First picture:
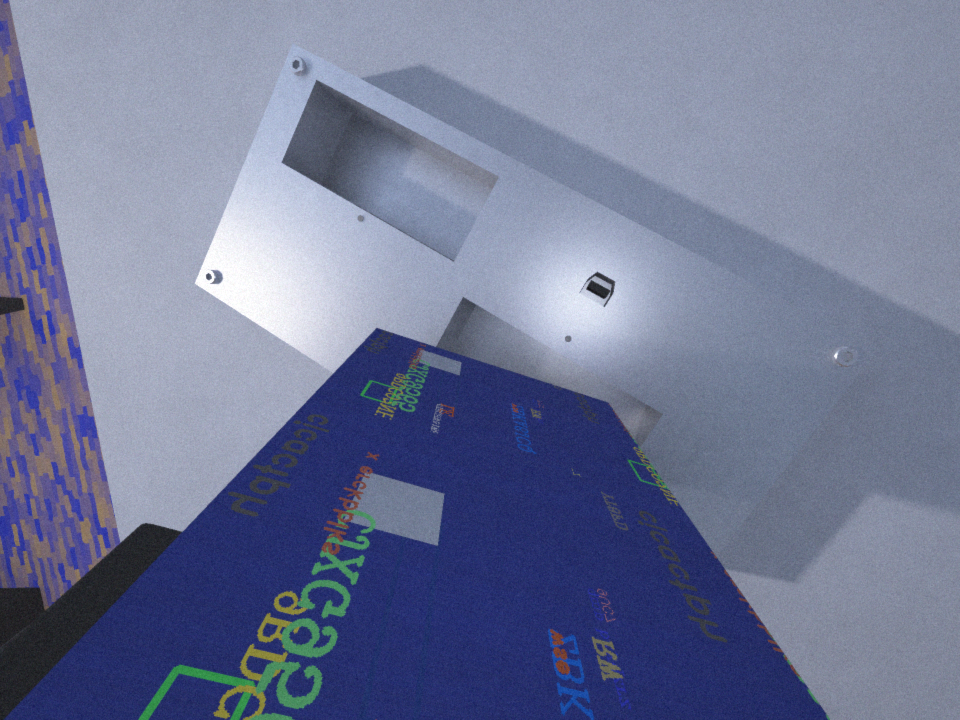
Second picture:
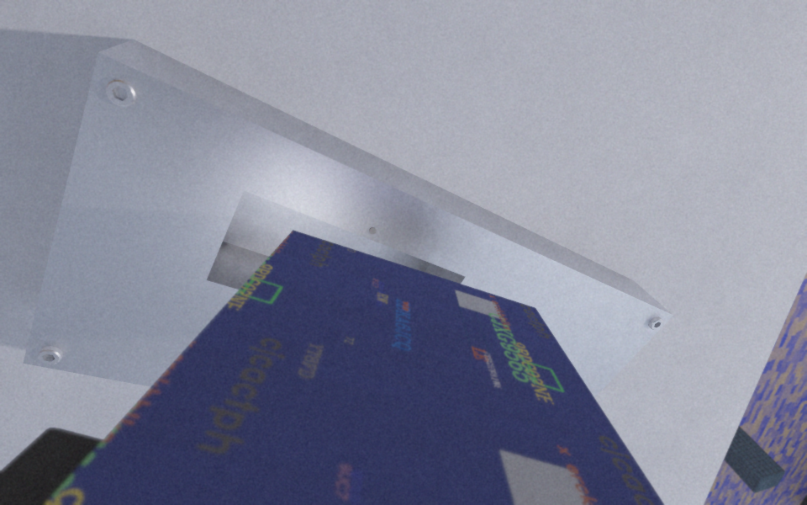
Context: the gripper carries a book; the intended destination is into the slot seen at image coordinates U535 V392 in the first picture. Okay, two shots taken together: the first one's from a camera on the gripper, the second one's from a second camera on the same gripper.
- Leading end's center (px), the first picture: (481, 405)
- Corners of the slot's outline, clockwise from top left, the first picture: (463, 296), (663, 414), (609, 492), (421, 373)
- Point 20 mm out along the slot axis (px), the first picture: (528, 405)
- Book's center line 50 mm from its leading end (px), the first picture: (482, 542)
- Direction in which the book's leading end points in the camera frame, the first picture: [0.00, -0.32, 0.95]
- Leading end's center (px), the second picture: (402, 310)
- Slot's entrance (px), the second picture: (345, 278)
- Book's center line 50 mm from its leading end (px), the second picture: (401, 459)
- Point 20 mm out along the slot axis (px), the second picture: (353, 323)
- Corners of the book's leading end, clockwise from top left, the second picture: (293, 229), (535, 307), (499, 382), (270, 313)
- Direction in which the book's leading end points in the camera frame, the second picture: [0.00, -0.32, 0.95]
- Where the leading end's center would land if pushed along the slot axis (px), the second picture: (389, 270)
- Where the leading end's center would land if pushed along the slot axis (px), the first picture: (494, 393)

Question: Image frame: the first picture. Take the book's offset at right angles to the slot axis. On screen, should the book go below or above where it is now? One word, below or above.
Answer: above

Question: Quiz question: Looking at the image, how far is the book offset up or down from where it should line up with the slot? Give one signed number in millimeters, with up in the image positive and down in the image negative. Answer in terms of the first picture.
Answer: -0.7 mm

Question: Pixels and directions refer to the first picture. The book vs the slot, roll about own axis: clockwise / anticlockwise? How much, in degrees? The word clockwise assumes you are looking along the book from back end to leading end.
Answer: Anticlockwise, 10°

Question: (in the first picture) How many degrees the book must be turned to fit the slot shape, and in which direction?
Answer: 10° clockwise

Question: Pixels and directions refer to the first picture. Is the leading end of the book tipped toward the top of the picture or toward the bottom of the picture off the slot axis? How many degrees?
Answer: Up, 13°

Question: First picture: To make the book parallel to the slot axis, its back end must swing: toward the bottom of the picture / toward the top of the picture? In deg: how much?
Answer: Up, 13°

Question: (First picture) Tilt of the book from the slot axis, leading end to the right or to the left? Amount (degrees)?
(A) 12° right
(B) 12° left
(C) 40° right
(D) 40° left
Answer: B

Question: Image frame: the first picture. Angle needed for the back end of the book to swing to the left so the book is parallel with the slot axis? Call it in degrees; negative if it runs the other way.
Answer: 12
